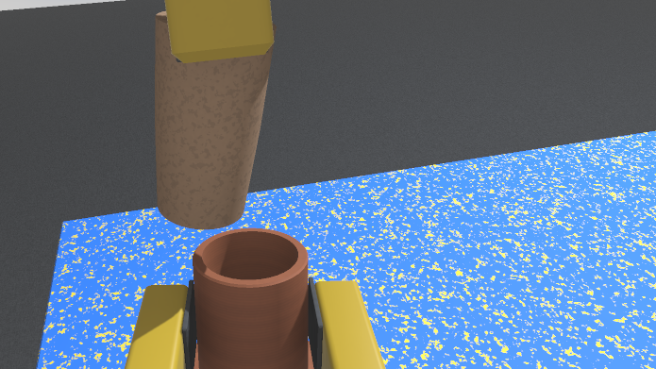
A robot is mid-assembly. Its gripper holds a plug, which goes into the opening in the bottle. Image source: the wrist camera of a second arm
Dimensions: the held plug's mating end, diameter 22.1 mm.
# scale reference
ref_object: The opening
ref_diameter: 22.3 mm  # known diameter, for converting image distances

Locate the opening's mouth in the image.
(250, 253)

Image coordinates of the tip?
(201, 204)

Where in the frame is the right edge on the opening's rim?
(297, 250)

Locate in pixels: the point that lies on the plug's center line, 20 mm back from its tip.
(208, 121)

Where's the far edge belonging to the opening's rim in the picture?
(247, 231)

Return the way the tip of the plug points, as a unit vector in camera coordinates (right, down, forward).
[-0.10, 0.93, 0.36]

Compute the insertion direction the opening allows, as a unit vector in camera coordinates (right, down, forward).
[0.03, 0.97, 0.23]

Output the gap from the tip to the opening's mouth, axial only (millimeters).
13.0

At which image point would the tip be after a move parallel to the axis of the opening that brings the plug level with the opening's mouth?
(203, 257)

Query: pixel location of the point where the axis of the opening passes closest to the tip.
(248, 201)

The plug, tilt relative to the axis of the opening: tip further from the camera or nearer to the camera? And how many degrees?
8° further

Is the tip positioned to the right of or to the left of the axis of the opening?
Left

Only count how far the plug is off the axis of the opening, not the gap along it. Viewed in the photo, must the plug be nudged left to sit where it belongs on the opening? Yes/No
No

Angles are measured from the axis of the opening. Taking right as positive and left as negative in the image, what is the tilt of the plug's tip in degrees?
-7°

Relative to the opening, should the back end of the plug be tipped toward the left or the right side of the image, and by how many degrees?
Toward the left side, 7 degrees

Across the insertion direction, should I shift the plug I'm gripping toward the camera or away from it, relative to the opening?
I should shift it away from the camera.

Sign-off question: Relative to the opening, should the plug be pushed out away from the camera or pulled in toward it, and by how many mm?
Out away from the camera, 0.8 mm
